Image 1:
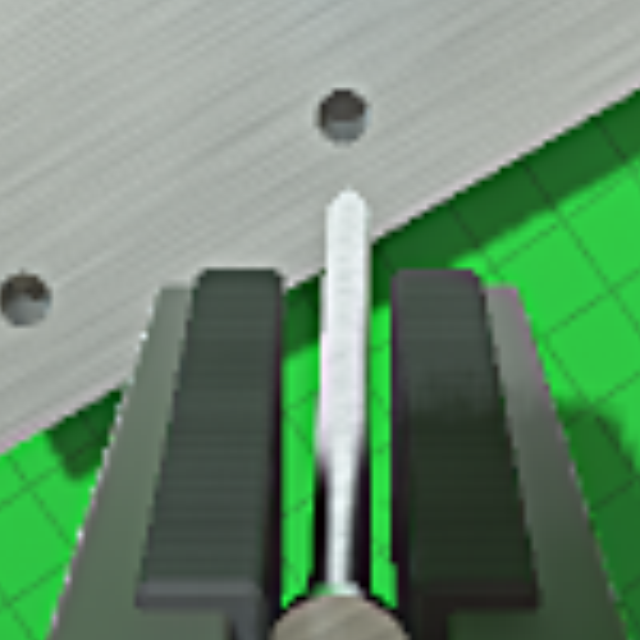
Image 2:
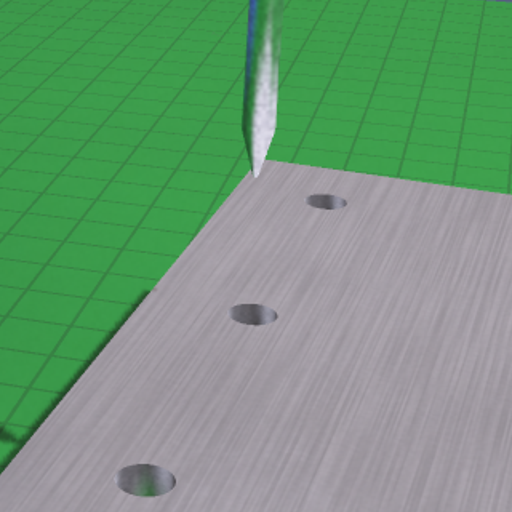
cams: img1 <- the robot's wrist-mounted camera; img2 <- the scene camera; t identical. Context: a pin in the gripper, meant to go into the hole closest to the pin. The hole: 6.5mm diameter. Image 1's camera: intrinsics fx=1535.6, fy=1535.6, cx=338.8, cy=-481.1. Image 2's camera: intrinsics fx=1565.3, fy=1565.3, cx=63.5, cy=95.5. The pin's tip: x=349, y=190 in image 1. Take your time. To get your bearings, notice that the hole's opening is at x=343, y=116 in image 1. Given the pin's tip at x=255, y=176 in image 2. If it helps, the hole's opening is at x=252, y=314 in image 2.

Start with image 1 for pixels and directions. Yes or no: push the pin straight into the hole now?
Yes. It's lined up and straight, so push it straight in.
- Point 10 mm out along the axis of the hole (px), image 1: x=343, y=151
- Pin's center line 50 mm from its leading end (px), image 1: x=342, y=484
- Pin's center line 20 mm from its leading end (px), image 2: x=264, y=24
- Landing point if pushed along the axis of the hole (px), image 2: x=247, y=314
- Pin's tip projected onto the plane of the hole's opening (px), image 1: x=349, y=119

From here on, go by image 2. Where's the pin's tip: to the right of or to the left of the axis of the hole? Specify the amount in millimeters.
Left, 0.7 mm

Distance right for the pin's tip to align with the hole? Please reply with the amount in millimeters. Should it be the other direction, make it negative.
0.7
